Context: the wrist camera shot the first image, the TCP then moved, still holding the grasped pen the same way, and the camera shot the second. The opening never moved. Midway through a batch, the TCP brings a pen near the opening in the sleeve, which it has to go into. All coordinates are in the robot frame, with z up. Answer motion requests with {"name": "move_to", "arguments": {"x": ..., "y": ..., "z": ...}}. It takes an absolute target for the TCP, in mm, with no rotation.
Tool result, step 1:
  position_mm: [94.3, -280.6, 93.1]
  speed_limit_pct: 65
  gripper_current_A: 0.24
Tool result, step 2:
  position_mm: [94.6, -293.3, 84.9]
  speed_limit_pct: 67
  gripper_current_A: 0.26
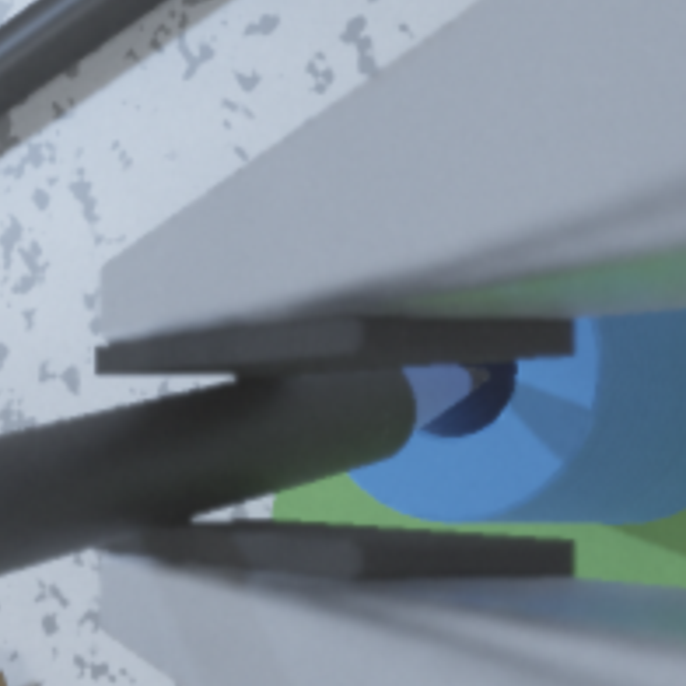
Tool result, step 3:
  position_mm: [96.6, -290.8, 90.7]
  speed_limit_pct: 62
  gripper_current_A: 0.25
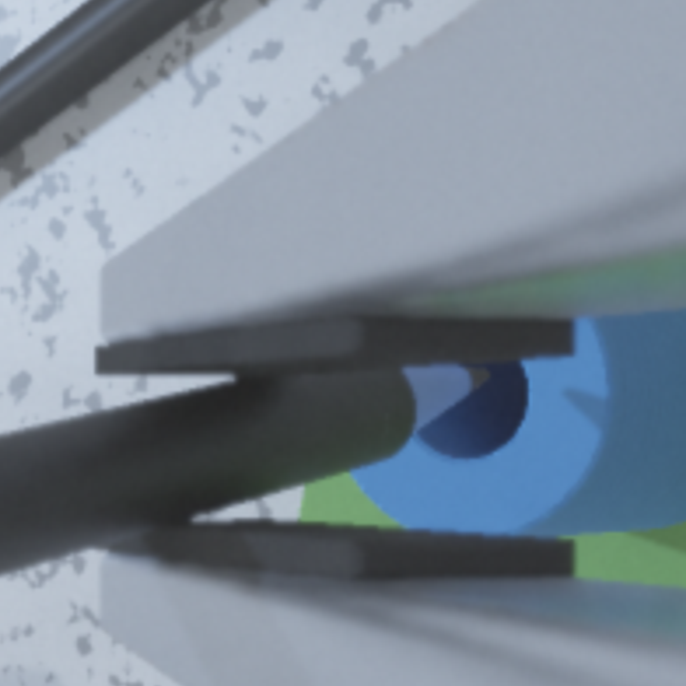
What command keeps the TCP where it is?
{"name": "move_to", "arguments": {"x": 96.6, "y": -290.8, "z": 90.7}}
